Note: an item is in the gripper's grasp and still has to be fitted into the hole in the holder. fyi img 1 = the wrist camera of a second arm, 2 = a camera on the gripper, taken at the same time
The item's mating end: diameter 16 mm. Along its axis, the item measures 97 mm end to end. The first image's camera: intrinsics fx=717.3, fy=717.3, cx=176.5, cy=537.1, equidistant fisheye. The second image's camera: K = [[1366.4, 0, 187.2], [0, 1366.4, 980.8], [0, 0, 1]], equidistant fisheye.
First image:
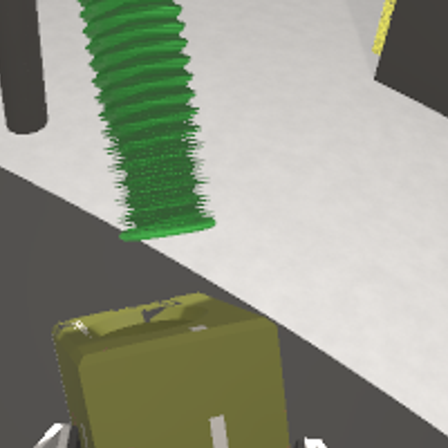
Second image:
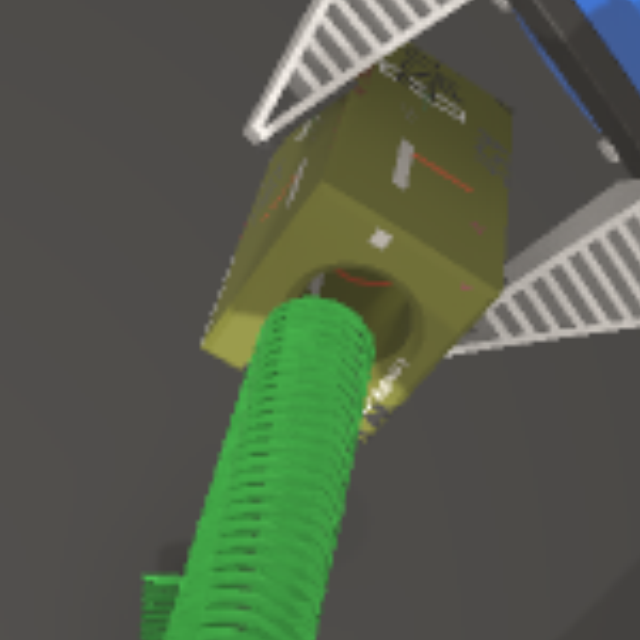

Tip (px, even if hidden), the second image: (317, 342)
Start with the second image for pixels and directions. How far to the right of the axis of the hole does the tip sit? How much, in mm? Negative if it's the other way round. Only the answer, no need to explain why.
-4
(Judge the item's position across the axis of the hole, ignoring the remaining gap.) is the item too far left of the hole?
yes
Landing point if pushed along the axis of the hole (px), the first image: (181, 315)
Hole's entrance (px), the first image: (145, 320)
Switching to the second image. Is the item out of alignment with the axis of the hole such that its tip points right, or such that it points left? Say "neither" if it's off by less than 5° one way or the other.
neither
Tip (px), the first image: (168, 233)
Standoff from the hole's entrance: 14 mm
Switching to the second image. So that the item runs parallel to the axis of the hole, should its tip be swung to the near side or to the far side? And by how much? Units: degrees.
0°
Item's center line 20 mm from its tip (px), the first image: (148, 111)
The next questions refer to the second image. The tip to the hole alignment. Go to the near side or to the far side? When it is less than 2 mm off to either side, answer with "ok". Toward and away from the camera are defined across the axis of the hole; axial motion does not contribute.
Far side
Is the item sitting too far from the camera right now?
No
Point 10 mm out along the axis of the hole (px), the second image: (344, 360)
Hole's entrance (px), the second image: (352, 324)
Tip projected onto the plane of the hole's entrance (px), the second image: (330, 292)
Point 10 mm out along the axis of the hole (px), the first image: (135, 261)
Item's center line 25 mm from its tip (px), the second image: (289, 449)
